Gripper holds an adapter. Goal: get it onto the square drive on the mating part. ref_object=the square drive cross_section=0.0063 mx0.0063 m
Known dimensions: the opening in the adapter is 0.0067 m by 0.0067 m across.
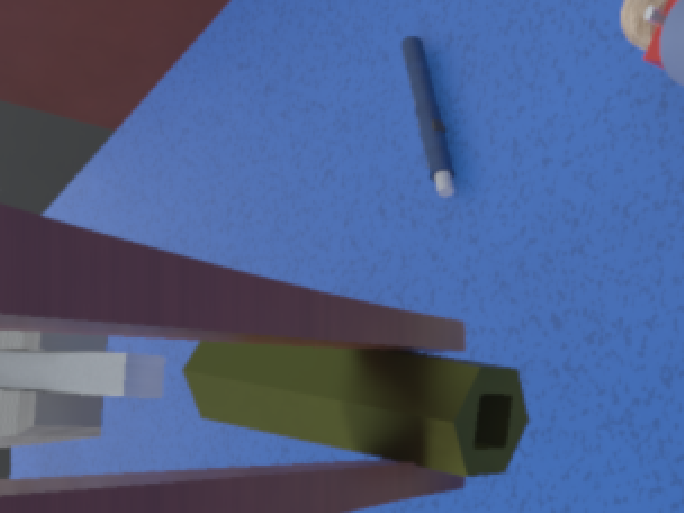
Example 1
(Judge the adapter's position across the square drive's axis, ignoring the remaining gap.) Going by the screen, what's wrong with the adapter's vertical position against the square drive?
It's high
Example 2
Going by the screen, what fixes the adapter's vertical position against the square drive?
Bring it lower
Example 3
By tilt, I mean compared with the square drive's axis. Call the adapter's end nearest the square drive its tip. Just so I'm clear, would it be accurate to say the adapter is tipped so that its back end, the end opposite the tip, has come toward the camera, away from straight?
No
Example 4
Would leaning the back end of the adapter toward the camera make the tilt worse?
No
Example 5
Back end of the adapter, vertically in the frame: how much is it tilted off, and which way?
6°, down
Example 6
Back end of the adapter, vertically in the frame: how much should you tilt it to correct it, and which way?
6°, up
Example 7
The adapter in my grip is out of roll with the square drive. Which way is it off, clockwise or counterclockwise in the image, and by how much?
Counterclockwise, by 3°.
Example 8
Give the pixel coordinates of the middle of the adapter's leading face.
(227, 371)
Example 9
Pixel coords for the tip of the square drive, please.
(144, 376)
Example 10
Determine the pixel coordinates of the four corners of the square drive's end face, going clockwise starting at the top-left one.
(126, 352), (165, 356), (162, 398), (123, 396)
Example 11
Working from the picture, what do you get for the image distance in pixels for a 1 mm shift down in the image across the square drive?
6.8
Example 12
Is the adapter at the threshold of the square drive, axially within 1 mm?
No
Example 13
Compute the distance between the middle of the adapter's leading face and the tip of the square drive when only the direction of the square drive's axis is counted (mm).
18 mm
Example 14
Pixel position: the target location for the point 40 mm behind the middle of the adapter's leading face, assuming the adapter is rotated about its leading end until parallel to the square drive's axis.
(449, 379)
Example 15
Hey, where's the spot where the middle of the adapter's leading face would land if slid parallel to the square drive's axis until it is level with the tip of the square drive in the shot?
(145, 368)
